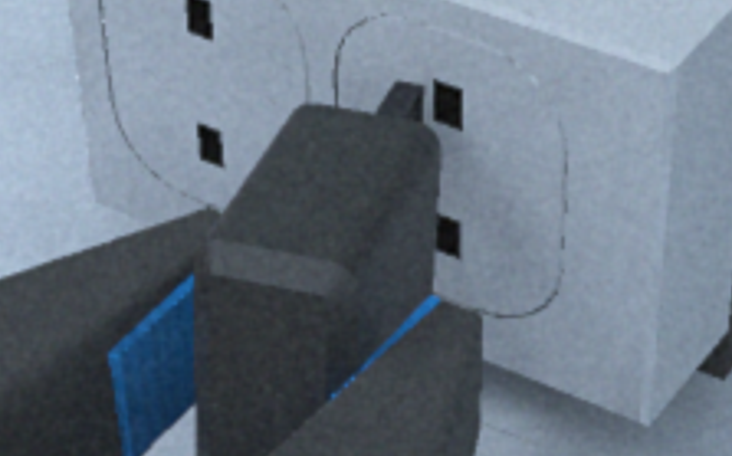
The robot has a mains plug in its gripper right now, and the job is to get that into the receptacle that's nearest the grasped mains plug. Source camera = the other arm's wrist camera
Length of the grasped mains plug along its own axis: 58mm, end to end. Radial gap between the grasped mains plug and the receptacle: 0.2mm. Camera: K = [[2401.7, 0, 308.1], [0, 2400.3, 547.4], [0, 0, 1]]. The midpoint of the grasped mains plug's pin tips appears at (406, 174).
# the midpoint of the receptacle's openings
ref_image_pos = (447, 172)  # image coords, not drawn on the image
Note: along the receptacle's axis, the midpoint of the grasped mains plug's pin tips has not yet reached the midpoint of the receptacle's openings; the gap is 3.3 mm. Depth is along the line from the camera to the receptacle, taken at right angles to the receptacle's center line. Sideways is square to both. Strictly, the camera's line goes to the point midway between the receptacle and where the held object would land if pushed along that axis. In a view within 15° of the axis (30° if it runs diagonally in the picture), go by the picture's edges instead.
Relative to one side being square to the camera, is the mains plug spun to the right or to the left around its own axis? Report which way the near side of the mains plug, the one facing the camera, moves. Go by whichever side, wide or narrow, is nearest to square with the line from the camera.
Left
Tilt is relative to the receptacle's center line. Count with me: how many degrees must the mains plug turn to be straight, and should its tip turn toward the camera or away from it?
15.8 degrees, toward the camera.
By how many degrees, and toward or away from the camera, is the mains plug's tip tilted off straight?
15.8 degrees, away from the camera.
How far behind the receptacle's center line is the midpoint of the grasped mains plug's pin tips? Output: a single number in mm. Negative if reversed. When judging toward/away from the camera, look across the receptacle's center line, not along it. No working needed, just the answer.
2.6
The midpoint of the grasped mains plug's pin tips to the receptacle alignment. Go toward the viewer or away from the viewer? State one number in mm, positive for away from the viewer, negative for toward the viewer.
-2.6
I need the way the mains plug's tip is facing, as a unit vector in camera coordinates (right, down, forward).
[0.31, -0.59, 0.74]
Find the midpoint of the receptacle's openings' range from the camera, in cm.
32.9 cm
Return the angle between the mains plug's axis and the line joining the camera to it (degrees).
33.2
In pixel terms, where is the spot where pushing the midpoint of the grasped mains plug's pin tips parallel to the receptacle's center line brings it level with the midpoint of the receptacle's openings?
(419, 162)
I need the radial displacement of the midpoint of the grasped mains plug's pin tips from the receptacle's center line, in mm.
4.5
